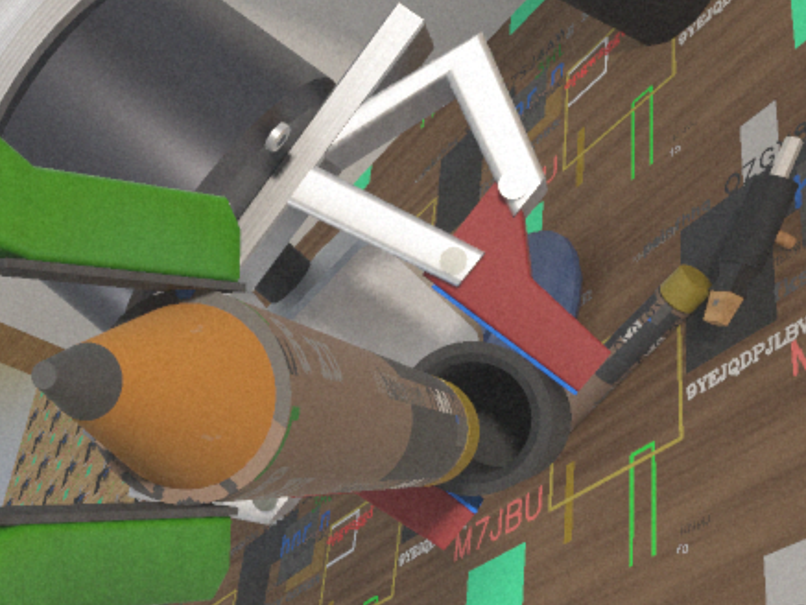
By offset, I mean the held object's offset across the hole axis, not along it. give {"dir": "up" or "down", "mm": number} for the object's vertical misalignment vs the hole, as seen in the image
{"dir": "down", "mm": 1.7}

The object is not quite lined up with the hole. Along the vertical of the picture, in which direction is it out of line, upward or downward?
Downward

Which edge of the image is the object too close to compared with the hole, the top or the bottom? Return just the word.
bottom

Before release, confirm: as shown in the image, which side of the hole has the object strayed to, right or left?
Left

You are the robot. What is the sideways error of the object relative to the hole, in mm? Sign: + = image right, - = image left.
-2.4 mm

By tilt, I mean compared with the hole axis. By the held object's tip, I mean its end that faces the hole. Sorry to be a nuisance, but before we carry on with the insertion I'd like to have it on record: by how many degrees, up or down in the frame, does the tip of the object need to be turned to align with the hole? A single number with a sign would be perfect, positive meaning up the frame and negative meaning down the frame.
+2°

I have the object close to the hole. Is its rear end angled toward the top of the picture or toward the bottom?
Top
